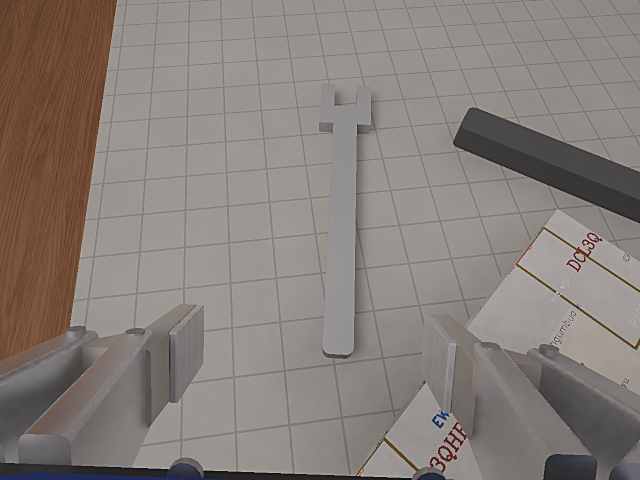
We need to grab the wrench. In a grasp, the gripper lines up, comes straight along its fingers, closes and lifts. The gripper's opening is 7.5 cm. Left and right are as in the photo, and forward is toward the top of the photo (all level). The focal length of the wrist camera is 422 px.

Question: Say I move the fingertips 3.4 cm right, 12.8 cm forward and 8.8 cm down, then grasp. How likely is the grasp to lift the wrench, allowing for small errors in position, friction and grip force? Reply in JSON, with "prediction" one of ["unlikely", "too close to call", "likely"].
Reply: {"prediction": "likely"}

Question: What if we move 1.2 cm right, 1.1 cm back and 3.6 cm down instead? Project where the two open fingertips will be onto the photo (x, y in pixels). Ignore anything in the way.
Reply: [250, 385] and [434, 392]

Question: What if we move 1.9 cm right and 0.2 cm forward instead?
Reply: [259, 329] and [475, 338]

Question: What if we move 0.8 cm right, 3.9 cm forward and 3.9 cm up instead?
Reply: [218, 174] and [462, 184]

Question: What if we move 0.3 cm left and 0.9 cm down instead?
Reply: [202, 340] and [409, 348]

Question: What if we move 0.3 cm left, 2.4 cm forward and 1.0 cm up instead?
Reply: [198, 258] and [412, 267]

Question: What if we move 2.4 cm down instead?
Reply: [217, 350] and [407, 358]

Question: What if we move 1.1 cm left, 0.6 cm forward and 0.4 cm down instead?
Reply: [177, 319] and [386, 327]

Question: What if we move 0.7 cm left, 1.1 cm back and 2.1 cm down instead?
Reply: [193, 379] and [393, 386]
